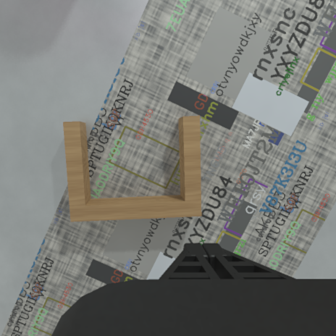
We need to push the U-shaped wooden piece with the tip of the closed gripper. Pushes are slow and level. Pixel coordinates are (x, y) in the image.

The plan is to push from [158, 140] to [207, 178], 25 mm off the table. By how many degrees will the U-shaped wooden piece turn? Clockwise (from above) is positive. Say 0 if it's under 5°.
21
